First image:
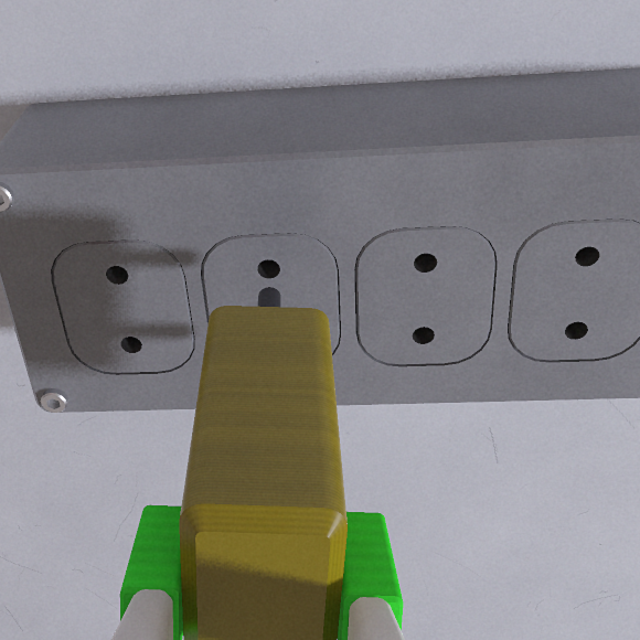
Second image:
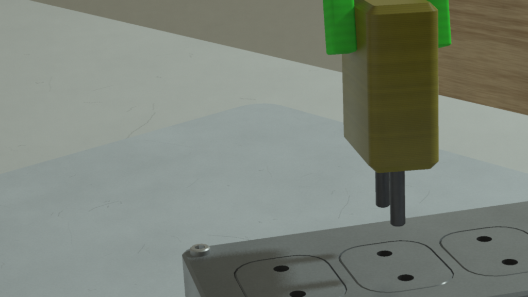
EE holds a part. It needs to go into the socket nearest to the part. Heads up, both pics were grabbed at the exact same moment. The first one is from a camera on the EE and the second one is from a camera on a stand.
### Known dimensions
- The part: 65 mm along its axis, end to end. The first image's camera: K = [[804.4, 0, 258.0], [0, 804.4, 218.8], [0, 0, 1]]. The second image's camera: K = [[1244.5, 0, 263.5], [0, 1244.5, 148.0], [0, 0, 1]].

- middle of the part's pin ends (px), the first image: (268, 336)
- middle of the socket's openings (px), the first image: (272, 305)
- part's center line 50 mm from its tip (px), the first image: (262, 540)
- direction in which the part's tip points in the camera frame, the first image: [0.03, -0.45, 0.89]
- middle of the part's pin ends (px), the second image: (390, 215)
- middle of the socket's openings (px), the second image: (394, 265)
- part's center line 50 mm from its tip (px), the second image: (387, 48)
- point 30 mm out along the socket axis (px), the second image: (392, 170)
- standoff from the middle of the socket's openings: 14.7 mm
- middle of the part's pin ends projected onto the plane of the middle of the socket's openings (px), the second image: (391, 260)
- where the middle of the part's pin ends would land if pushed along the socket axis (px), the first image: (271, 292)
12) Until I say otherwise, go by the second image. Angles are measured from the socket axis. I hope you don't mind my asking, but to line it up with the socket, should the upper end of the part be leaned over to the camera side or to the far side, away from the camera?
Camera side
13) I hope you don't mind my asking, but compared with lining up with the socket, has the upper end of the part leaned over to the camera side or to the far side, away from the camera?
Far side
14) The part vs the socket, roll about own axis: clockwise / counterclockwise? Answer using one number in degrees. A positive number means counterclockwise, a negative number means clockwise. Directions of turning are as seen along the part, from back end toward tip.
-5.5
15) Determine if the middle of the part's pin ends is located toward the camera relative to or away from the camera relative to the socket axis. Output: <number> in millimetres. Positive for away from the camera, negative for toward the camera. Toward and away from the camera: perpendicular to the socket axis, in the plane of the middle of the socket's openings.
3.3
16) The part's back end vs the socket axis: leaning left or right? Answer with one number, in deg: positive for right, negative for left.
0.4
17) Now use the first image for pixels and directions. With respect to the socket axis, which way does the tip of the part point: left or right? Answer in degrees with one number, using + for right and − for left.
-1.2
